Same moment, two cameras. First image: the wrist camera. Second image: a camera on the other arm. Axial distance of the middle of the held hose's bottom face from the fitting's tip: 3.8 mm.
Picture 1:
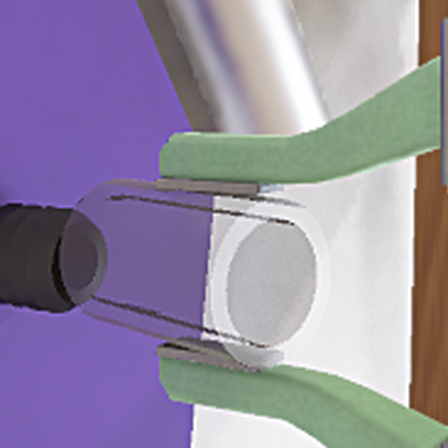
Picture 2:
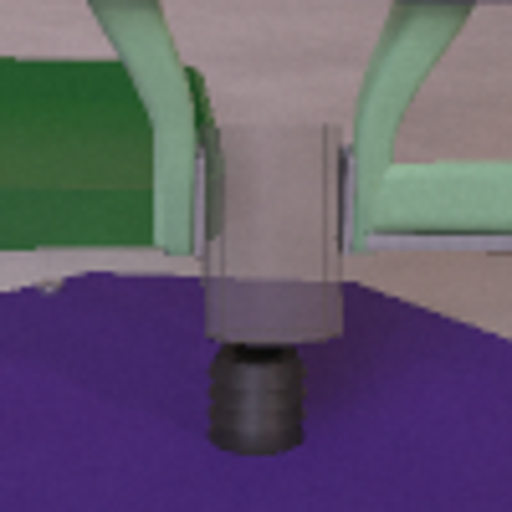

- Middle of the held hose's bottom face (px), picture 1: (118, 249)
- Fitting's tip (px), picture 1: (80, 262)
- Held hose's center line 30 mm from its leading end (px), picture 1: (270, 282)
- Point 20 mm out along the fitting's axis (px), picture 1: (197, 278)
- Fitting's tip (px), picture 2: (258, 351)
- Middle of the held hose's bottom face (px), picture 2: (273, 335)
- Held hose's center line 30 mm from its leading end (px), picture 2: (271, 128)
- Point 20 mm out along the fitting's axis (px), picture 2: (261, 221)
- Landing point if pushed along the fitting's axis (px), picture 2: (272, 360)
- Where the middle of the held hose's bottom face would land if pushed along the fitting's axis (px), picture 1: (97, 247)
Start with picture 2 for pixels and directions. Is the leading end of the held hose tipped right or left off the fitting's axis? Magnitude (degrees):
Right, 2°
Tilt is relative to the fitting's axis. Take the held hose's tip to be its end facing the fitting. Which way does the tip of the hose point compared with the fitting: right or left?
Right
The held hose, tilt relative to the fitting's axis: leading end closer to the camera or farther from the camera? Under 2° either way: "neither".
Closer
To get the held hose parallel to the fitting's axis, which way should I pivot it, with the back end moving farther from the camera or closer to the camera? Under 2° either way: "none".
Closer
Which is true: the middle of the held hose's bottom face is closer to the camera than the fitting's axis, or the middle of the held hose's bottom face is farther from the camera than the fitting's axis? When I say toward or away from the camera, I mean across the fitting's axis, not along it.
Closer
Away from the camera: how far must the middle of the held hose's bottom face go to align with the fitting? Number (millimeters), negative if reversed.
3.4
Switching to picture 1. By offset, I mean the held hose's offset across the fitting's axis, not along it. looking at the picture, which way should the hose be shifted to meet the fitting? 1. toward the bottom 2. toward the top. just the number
1
